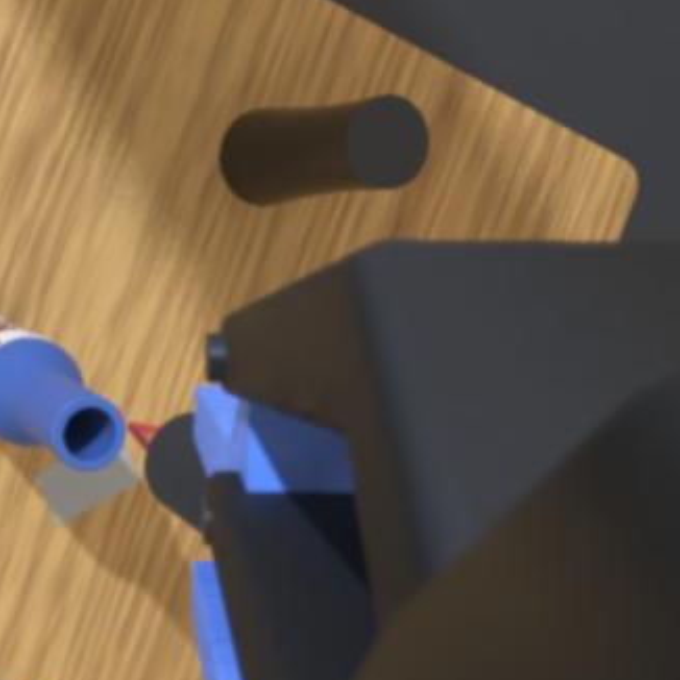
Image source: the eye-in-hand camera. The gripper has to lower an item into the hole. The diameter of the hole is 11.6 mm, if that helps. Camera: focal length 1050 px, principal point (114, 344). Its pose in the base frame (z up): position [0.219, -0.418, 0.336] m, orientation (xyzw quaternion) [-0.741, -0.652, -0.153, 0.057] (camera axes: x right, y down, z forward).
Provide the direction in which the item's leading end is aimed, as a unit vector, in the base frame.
[0.01, 0.01, -1.00]
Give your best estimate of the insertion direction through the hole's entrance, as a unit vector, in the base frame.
[0.00, 0.00, -1.00]
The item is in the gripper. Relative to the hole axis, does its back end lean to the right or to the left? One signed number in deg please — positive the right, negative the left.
0
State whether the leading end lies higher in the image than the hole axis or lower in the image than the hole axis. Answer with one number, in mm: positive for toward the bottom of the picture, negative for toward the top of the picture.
-2.5
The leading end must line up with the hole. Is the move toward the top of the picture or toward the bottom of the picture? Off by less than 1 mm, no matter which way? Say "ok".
Down
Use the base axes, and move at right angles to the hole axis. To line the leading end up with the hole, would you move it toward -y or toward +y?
-y
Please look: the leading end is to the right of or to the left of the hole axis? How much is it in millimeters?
Right, 6.9 mm
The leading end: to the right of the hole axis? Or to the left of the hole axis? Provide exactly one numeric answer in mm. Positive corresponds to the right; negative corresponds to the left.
6.9
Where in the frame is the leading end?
(131, 426)
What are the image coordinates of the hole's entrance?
(89, 434)
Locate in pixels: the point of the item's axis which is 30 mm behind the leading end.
(184, 457)
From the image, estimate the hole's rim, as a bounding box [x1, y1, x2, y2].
[62, 406, 116, 461]
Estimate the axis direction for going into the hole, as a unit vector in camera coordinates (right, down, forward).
[-0.30, -0.11, 0.95]
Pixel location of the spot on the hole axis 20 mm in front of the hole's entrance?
(119, 454)
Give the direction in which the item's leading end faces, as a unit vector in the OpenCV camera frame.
[-0.29, -0.11, 0.95]
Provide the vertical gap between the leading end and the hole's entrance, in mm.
6.8 mm
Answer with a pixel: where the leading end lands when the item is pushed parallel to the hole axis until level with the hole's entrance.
(121, 420)
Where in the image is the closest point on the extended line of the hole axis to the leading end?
(99, 440)
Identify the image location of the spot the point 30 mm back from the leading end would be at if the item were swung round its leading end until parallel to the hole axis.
(185, 458)
